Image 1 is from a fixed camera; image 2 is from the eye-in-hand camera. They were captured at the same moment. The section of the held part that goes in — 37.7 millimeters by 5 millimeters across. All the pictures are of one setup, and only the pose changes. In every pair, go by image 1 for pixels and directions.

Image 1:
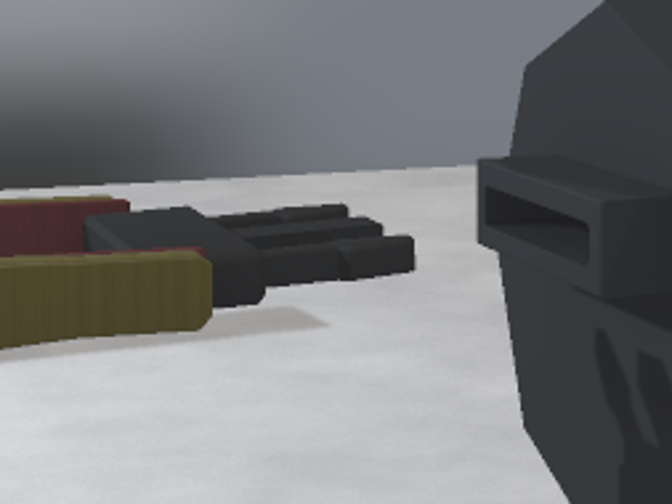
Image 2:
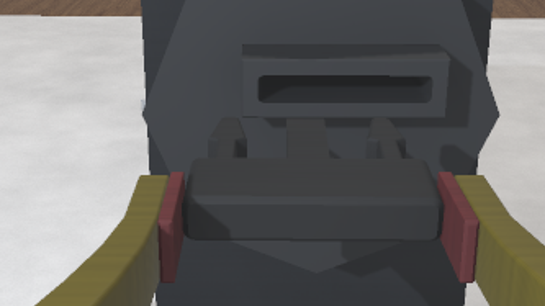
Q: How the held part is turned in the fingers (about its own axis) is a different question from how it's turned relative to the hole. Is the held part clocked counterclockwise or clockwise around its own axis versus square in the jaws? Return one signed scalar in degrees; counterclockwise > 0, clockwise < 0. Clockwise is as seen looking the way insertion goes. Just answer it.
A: 0
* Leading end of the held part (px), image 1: [376, 235]

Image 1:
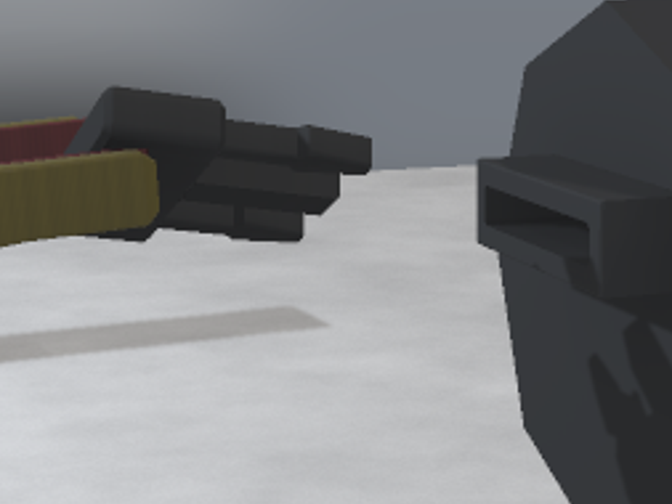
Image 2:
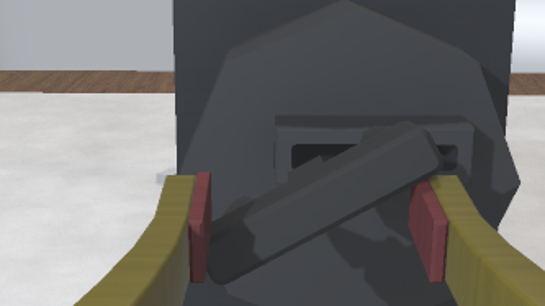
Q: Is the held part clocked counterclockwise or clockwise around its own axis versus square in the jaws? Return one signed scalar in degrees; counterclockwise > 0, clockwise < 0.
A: 28
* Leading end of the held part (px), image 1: [332, 192]

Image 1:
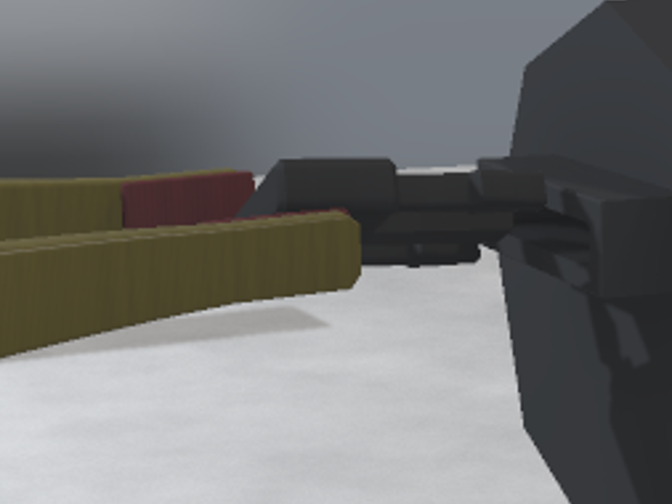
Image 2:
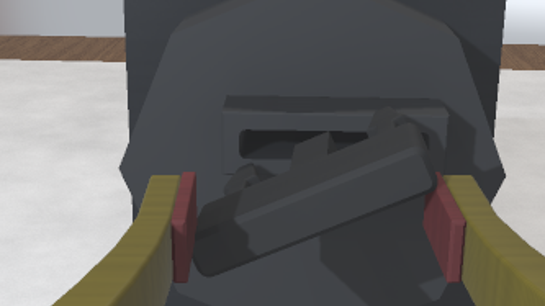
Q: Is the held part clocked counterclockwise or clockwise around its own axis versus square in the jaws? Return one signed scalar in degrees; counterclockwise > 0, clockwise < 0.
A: 24
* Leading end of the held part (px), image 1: [506, 219]

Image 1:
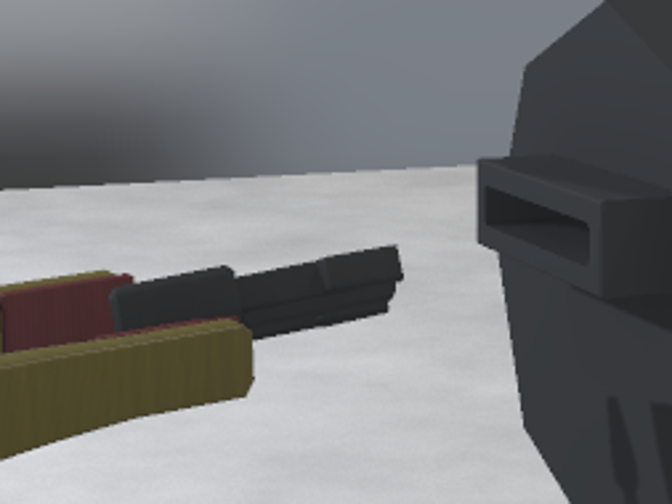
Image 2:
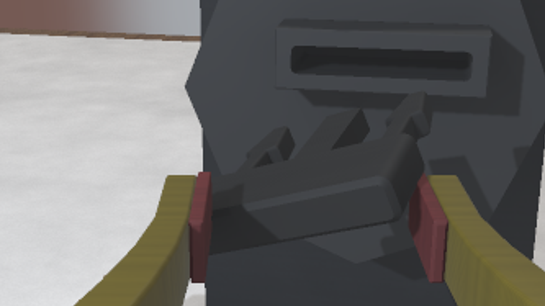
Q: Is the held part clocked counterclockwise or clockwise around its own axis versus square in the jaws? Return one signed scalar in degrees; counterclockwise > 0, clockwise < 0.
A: 25
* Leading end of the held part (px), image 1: [391, 280]

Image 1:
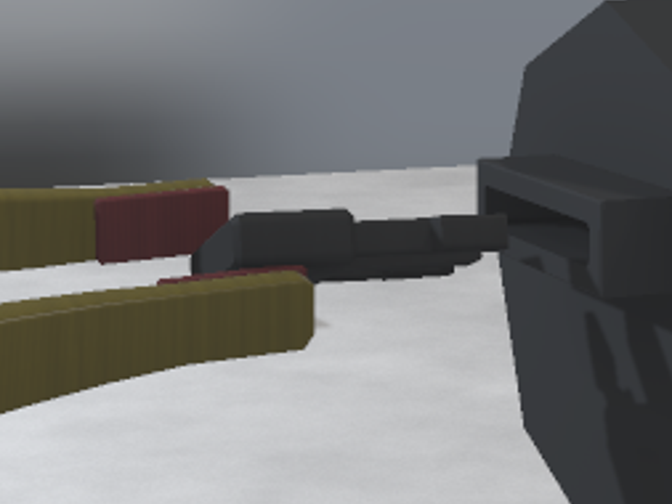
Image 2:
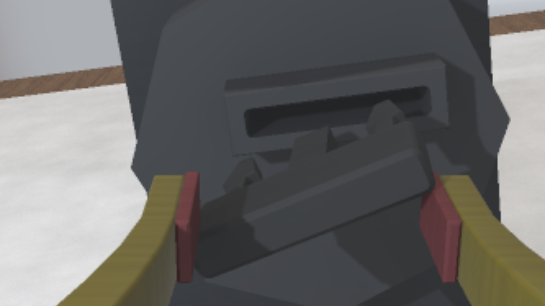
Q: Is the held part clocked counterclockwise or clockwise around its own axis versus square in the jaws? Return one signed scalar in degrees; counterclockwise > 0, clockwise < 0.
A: 25
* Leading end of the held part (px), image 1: [475, 246]

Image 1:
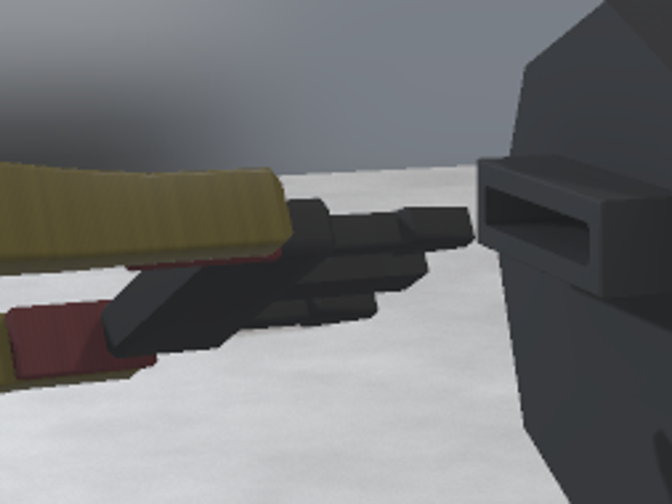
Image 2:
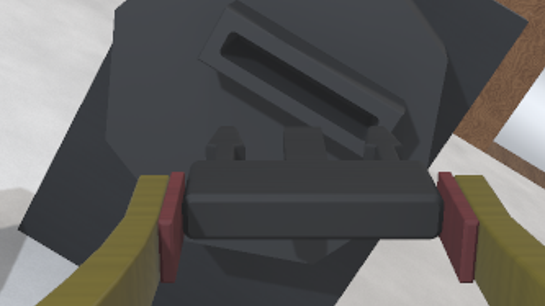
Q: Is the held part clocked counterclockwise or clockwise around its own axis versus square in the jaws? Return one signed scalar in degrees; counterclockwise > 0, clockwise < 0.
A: 0
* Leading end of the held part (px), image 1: [415, 265]
